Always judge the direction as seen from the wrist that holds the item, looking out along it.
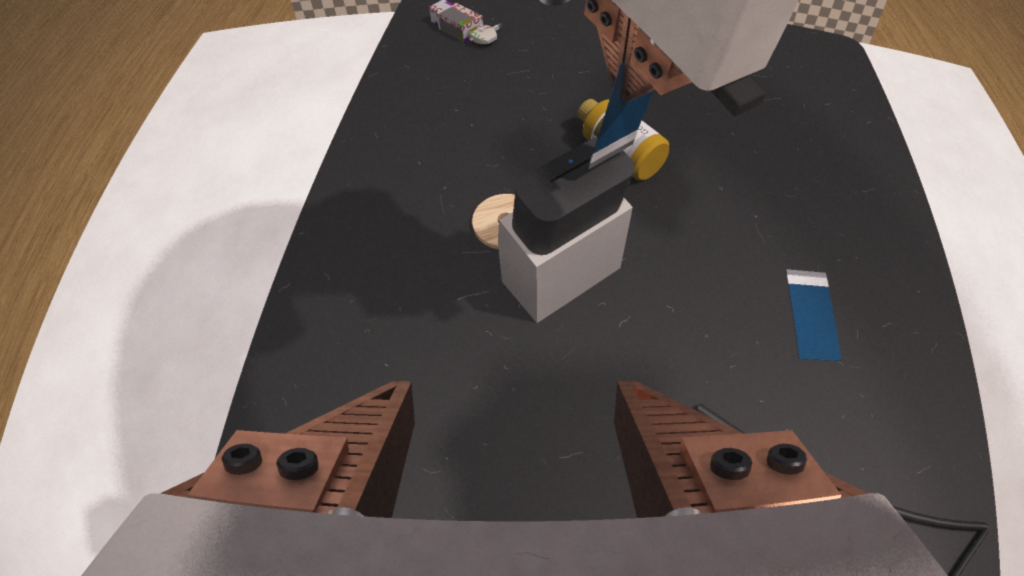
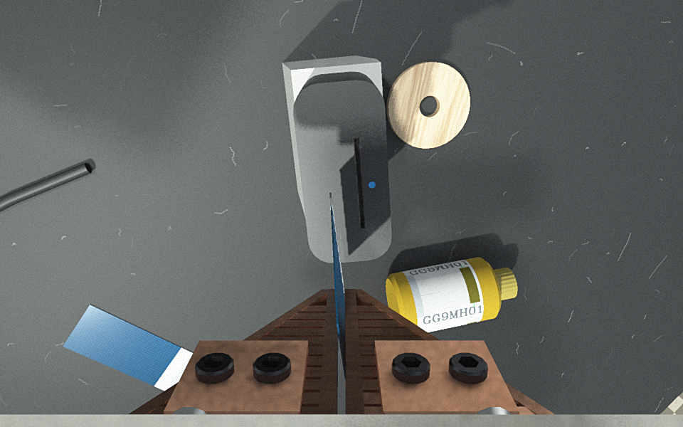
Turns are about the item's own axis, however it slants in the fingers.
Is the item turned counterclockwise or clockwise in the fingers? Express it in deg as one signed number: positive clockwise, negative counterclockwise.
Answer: -7
